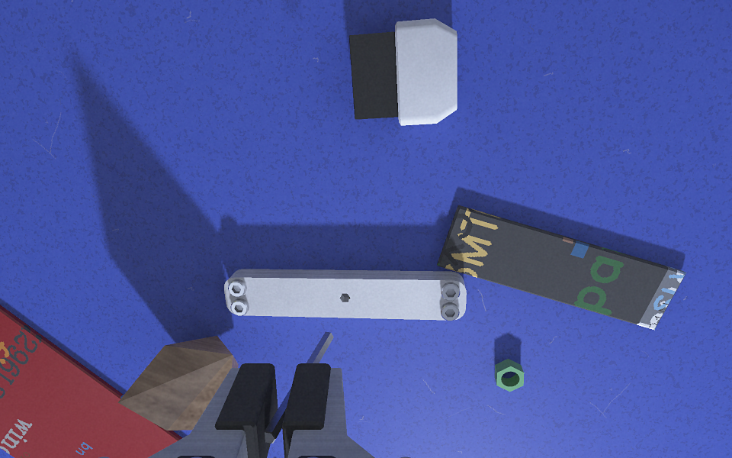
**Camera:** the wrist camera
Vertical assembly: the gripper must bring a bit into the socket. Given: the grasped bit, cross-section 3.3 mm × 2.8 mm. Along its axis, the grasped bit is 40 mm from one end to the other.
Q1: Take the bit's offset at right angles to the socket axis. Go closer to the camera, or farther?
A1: Farther.
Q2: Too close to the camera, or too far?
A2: Too close.
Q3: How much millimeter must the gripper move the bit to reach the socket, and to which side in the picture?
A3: 1 mm to the right
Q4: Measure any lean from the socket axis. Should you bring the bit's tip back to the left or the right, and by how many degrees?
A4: The left, 7°
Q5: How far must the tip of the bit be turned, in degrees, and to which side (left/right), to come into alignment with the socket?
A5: 7 degrees, left
